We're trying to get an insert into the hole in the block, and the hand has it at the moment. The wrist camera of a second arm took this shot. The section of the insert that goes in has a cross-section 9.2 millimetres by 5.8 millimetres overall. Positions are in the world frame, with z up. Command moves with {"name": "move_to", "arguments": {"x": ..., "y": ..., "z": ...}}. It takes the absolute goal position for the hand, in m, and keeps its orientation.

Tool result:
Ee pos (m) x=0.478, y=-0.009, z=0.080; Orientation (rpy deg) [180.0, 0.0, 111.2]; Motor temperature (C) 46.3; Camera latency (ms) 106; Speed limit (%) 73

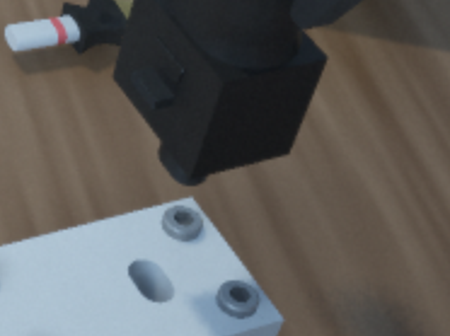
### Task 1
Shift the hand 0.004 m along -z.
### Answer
{"name": "move_to", "arguments": {"x": 0.478, "y": -0.009, "z": 0.076}}
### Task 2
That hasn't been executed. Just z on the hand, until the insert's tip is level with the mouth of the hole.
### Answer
{"name": "move_to", "arguments": {"x": 0.478, "y": -0.009, "z": 0.056}}
